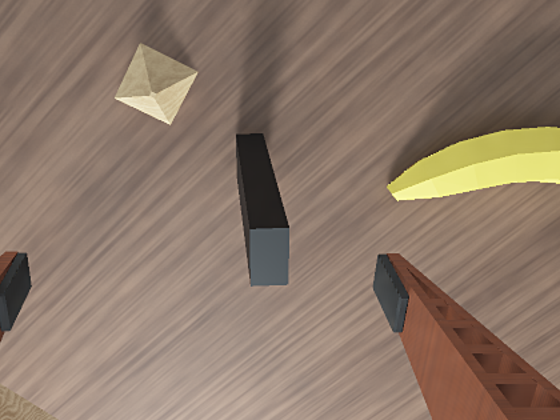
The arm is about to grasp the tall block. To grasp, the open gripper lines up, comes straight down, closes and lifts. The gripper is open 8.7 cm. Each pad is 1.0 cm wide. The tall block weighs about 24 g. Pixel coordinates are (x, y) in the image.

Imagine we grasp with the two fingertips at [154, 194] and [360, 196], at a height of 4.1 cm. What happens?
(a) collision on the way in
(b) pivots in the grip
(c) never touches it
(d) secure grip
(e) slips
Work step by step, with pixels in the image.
Way in: clear.
The fingers overlap it by 4.7 cm from their tips.
Width at the pads: 1.3 cm
Once gripped, the pads press on it head-on.
Weight: about 24 g
Center of mass: [257, 197], 0.1 cm horizontally from the middle of where it's gripped
The pads can hold that.
Answer: d
